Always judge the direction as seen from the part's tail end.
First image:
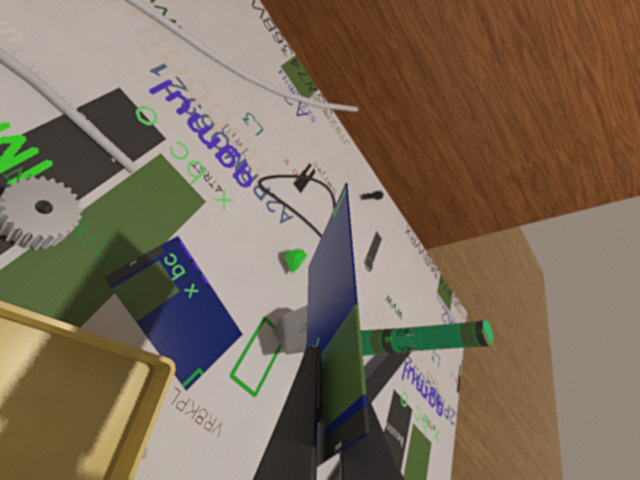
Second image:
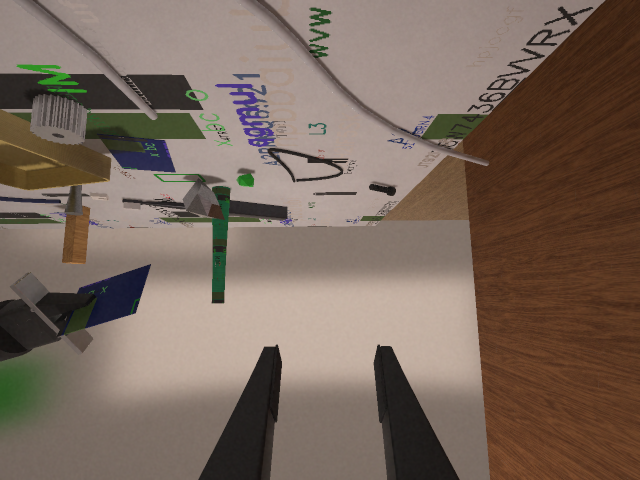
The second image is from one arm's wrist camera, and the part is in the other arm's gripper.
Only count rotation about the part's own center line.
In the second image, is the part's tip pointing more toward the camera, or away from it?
toward

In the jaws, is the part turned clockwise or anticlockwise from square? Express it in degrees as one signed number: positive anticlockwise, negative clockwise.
-18
